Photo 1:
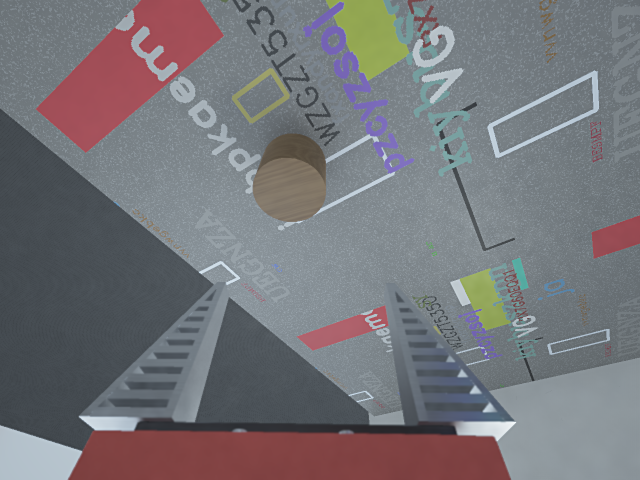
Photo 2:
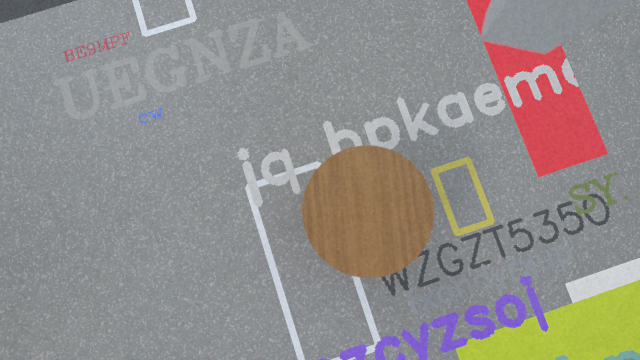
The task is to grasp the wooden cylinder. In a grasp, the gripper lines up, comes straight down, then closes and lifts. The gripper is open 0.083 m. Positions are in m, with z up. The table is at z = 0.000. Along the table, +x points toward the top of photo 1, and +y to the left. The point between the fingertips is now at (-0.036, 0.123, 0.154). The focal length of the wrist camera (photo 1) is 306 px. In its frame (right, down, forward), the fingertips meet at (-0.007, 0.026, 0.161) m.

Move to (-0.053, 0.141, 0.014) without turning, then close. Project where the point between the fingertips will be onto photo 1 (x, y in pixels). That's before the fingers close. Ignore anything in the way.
(295, 185)

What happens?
It's held firmly, and lifts cleanly.

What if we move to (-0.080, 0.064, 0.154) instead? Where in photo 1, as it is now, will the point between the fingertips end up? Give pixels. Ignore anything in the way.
(403, 338)

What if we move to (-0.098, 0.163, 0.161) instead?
(246, 361)
